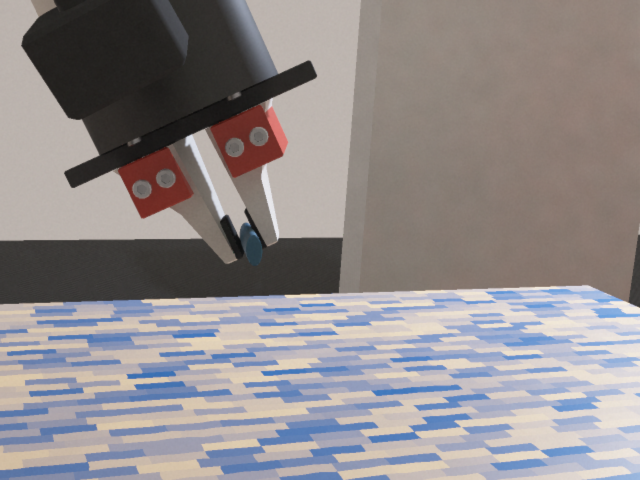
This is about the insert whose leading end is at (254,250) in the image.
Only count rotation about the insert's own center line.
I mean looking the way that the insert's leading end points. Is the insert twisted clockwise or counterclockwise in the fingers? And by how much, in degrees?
21.4° counterclockwise
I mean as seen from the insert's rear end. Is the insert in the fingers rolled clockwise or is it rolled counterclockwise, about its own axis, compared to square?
counterclockwise
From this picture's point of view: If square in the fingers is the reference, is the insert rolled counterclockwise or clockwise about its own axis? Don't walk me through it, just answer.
clockwise
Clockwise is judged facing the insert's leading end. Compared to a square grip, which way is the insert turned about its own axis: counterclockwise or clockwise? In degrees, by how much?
21.4° clockwise
